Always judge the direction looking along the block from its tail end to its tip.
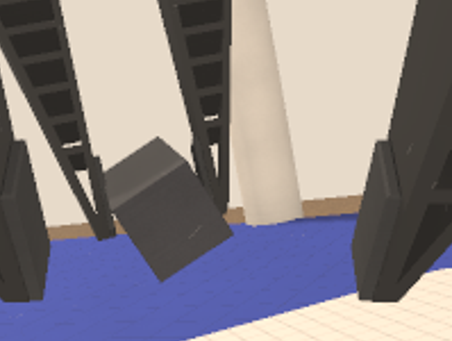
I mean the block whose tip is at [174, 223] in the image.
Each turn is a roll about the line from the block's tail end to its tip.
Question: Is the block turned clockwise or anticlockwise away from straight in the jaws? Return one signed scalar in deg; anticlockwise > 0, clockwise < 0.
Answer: -22
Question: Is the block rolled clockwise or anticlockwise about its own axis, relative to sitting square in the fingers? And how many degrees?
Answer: 22° clockwise
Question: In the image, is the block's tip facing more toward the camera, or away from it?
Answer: toward
